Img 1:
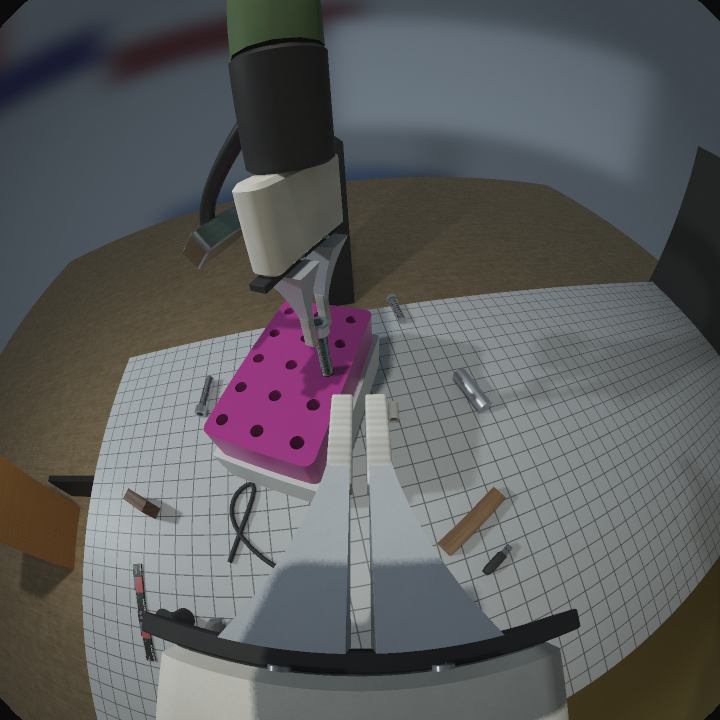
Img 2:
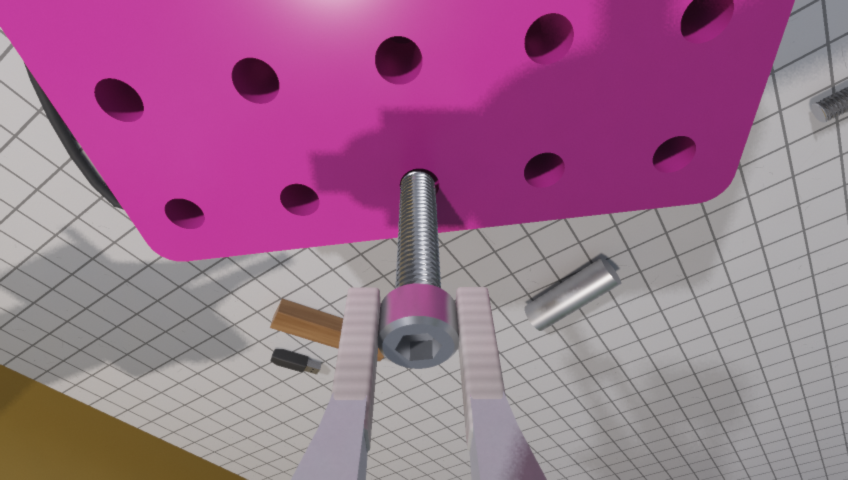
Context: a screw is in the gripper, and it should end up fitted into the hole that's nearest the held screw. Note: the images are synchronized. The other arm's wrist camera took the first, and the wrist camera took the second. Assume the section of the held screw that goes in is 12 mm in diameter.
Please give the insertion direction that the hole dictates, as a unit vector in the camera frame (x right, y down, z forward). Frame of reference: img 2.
[-0.01, -0.63, 0.77]
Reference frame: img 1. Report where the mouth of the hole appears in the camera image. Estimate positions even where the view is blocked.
(327, 371)
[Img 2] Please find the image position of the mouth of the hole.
(419, 185)
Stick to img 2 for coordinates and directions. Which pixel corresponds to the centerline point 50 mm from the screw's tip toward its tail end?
(418, 293)
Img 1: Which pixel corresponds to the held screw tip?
(327, 372)
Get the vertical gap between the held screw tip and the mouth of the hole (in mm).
0 mm
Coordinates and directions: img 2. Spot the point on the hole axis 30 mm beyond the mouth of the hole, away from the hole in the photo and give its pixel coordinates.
(420, 242)
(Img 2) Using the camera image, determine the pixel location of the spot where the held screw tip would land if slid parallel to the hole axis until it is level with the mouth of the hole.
(417, 185)
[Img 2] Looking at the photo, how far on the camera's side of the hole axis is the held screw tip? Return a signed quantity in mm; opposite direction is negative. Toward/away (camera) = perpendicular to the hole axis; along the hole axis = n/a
0
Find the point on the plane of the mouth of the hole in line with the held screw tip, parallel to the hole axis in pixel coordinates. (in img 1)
(327, 372)
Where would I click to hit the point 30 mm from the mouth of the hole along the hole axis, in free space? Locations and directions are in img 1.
(323, 351)
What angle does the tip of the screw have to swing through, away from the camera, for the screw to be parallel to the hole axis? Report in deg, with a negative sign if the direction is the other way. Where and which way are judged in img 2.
0
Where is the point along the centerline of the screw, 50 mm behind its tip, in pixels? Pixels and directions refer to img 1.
(320, 336)
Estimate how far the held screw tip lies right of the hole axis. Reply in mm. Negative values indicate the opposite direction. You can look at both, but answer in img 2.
-1
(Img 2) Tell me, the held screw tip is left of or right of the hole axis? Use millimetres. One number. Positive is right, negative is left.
-1
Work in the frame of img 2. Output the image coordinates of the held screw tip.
(417, 185)
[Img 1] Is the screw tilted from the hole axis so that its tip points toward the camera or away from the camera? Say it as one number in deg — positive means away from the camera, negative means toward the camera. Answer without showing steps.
0
